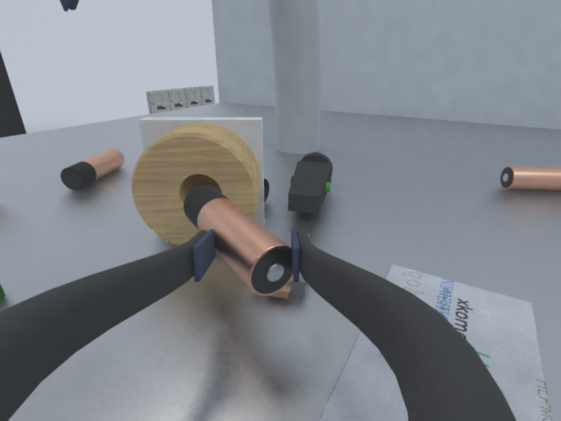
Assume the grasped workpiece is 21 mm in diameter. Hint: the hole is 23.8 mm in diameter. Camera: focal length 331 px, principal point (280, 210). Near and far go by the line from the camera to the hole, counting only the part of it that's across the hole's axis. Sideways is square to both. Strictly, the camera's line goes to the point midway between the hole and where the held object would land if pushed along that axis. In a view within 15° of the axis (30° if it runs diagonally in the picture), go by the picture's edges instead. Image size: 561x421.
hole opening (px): (200, 194)
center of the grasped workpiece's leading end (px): (202, 204)
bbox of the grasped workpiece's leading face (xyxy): [183, 184, 221, 222]
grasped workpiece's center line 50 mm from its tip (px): (248, 246)
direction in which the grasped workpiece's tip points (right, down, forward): [-0.55, -0.37, 0.75]
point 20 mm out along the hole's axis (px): (192, 209)
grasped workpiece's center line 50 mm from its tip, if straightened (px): (175, 255)
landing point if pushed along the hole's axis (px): (208, 194)
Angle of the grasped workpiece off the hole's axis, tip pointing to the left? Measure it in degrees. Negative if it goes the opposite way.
+28.4
